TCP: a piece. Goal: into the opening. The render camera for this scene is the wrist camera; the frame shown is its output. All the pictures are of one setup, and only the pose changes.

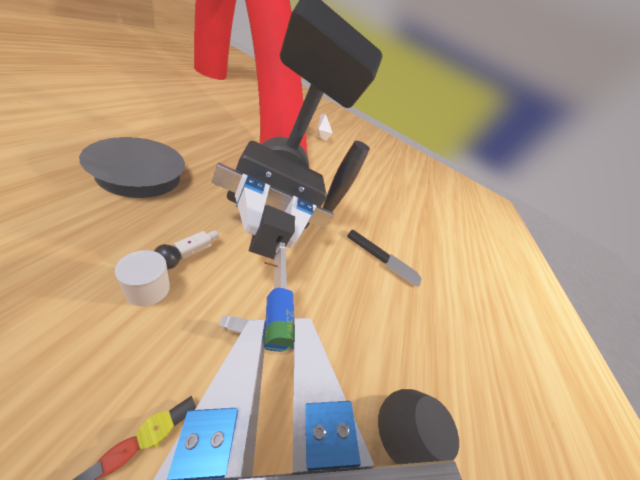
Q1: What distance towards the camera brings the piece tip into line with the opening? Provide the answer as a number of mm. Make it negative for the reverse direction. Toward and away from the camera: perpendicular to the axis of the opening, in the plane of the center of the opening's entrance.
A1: -2

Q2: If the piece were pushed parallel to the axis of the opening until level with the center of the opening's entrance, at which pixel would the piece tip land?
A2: x=280, y=237

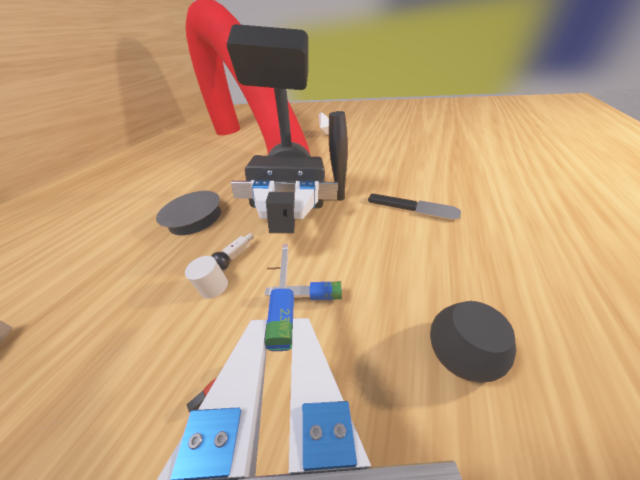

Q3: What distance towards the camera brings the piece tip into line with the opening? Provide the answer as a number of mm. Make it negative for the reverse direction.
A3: 1

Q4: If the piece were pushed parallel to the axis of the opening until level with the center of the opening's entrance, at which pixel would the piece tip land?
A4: x=289, y=214

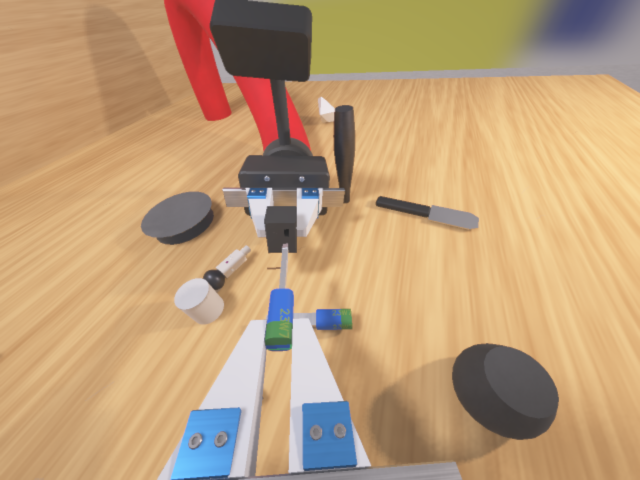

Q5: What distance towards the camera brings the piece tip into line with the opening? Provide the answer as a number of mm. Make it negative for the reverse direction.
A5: 0

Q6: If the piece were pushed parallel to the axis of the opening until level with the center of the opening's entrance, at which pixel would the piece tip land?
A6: x=286, y=232

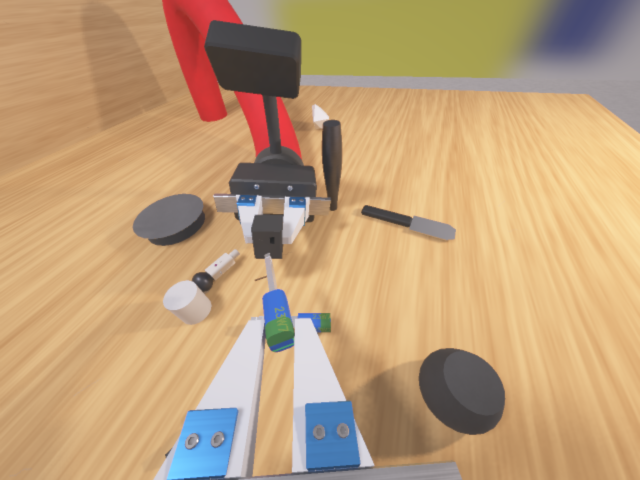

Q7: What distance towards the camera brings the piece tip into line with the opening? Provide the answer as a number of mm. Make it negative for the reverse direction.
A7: -4

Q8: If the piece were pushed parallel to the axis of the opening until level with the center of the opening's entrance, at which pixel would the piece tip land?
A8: x=271, y=236

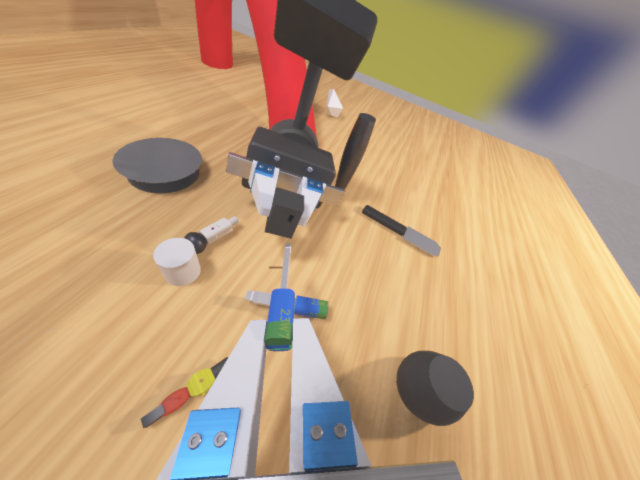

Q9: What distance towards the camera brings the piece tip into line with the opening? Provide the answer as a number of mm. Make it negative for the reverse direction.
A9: 3

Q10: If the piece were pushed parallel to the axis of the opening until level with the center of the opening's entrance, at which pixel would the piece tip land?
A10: x=290, y=221

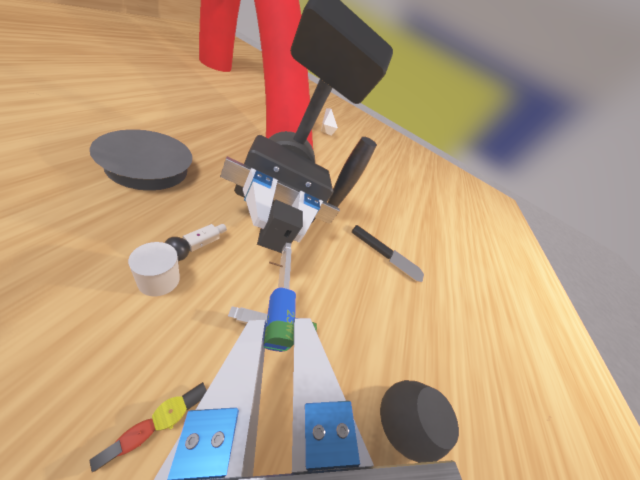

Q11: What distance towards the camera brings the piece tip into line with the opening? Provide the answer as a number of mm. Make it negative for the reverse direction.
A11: 0

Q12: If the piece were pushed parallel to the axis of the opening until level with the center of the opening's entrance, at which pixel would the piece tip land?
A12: x=287, y=233

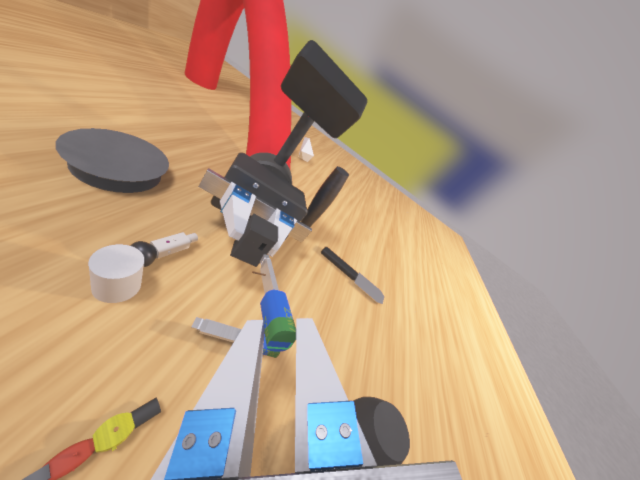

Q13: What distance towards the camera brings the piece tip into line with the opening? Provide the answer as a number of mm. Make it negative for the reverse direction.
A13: -3

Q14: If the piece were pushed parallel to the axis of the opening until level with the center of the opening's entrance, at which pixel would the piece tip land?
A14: x=265, y=244

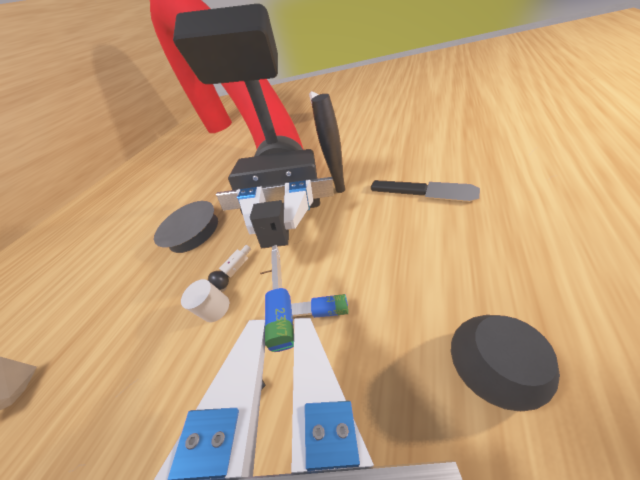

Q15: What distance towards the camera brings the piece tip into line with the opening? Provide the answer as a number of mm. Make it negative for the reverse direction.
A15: 1

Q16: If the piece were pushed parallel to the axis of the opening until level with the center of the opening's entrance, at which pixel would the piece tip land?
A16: x=278, y=227
